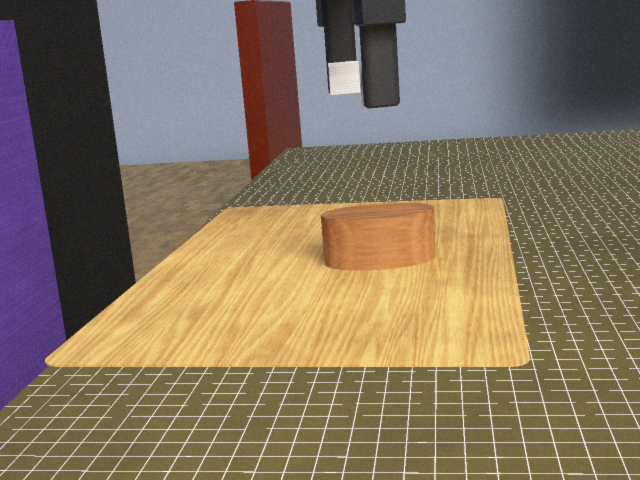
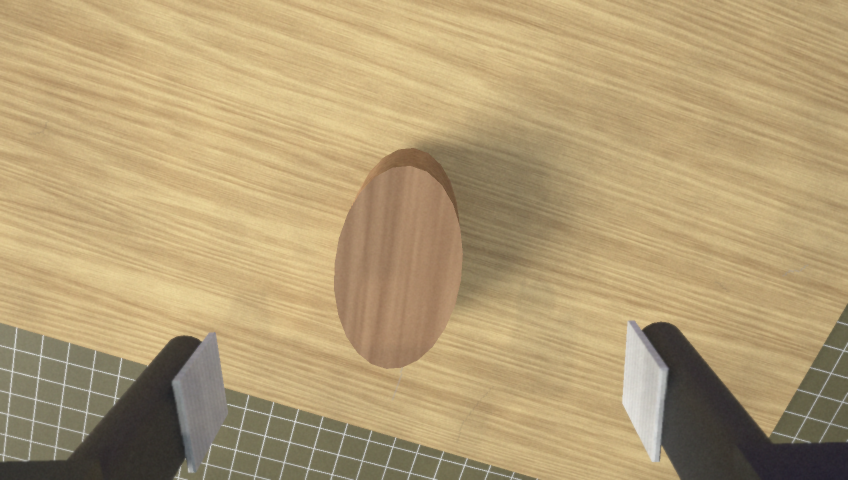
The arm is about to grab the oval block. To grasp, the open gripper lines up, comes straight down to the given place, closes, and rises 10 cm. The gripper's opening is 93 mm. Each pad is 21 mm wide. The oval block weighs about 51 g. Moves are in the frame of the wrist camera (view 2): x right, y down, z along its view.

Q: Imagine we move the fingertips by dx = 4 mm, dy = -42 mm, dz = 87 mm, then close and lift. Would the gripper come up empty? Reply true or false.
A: false

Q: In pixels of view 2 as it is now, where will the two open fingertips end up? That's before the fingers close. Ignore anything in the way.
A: (309, 210) and (561, 201)

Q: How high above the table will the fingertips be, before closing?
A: 11 mm
